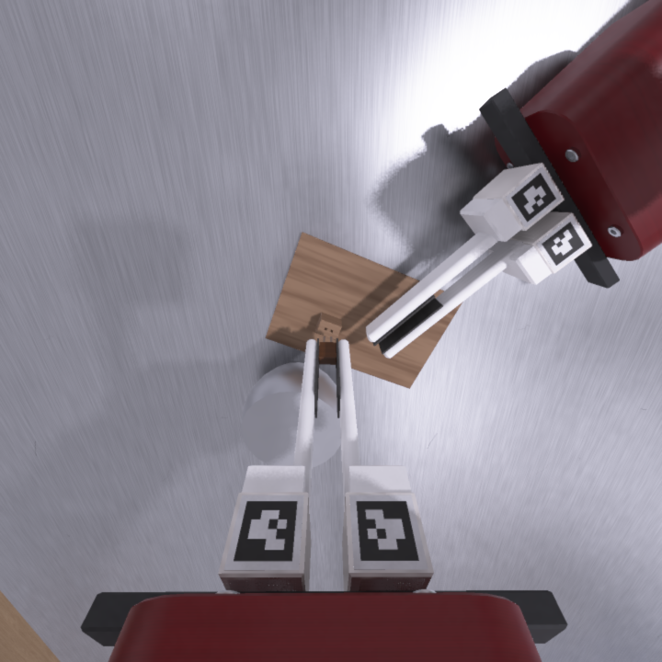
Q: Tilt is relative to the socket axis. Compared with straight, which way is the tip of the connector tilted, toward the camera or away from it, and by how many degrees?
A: Toward the camera, 8°
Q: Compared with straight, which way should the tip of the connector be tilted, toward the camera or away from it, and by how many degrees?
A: Away from the camera, 8°
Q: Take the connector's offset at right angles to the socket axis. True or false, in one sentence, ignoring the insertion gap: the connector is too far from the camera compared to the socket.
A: False, it is not too far from the camera.
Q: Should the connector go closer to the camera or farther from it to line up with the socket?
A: Farther
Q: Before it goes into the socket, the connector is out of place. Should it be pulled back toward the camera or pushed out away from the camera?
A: Pushed out
